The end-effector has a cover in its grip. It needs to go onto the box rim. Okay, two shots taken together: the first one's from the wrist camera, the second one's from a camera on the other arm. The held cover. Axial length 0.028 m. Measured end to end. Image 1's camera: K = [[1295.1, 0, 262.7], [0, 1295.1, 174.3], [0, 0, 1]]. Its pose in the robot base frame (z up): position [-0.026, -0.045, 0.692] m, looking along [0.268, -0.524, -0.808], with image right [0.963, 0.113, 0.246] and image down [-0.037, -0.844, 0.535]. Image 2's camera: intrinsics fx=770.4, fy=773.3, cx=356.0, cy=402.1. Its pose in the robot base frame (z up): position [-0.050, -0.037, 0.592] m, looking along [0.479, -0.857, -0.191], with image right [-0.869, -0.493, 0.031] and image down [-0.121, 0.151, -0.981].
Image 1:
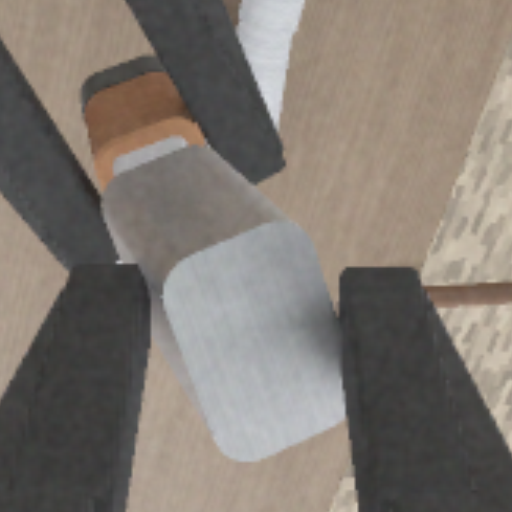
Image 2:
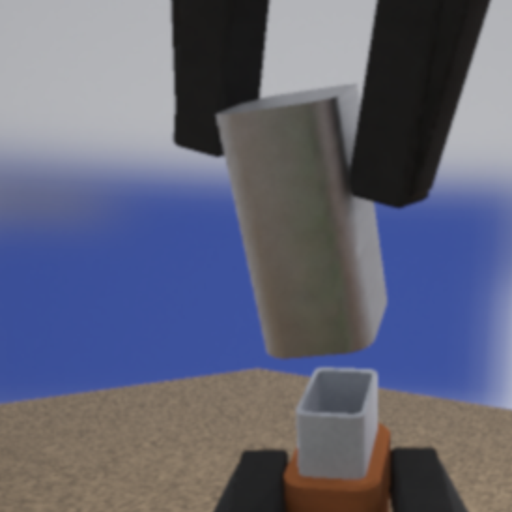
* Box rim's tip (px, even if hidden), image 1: (178, 233)
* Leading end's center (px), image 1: (184, 245)
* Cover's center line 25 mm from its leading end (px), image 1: (252, 330)
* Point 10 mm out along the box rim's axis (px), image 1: (189, 267)
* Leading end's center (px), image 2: (330, 326)
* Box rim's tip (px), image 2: (338, 390)
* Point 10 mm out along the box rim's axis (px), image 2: (336, 323)
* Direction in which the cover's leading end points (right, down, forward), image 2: [0.15, 0.89, 0.43]
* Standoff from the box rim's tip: 10.6 mm
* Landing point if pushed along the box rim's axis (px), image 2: (332, 399)
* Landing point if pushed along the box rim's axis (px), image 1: (172, 210)

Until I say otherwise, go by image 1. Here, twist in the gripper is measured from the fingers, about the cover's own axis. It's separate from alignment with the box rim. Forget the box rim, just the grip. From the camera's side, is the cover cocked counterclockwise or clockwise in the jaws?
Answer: counterclockwise

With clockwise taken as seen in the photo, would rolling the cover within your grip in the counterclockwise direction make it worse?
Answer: Yes

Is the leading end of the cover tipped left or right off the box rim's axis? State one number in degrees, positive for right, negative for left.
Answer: -7.6

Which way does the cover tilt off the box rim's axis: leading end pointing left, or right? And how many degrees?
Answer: Left, 7.6°

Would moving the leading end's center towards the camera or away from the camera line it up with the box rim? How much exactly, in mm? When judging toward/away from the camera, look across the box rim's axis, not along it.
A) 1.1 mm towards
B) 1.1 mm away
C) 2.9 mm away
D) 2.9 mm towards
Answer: C

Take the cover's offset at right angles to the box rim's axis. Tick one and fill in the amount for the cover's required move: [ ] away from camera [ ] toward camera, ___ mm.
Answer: Away from camera, 2.9 mm
